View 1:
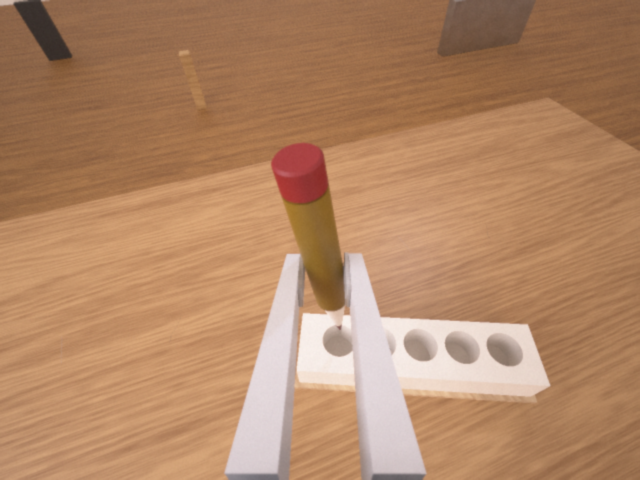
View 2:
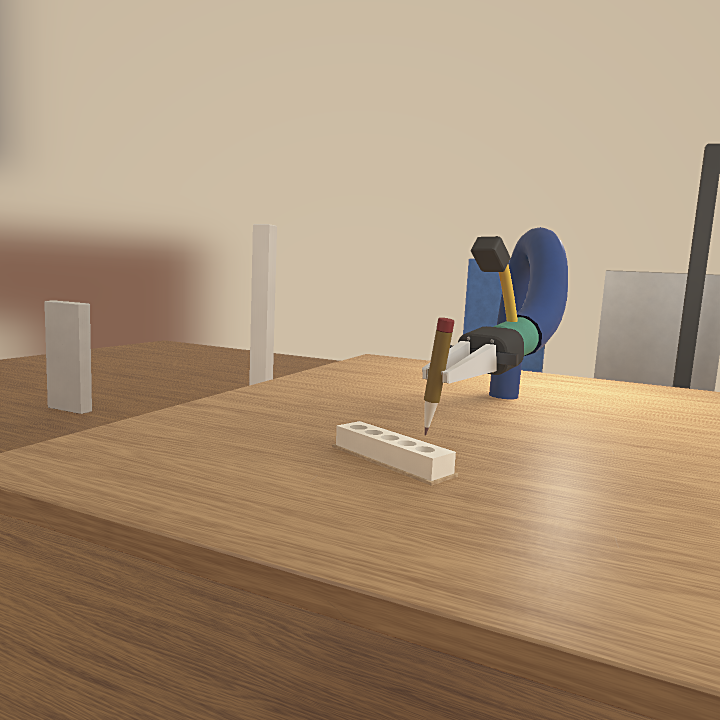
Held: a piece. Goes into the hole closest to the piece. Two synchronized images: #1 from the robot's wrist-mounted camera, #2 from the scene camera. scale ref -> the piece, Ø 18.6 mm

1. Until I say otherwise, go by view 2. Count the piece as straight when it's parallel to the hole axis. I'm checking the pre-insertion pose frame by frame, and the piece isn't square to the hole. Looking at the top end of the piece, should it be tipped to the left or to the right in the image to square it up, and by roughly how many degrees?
To the left, about 6.0°
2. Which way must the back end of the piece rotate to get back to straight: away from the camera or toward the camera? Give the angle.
Away from the camera, 4.6°
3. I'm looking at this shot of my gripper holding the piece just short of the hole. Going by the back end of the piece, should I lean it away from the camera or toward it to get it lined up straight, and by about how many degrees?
Away from the camera, 4.6°
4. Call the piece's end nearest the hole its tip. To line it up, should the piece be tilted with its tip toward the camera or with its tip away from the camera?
Tilt it 4.6° with its tip toward the camera.
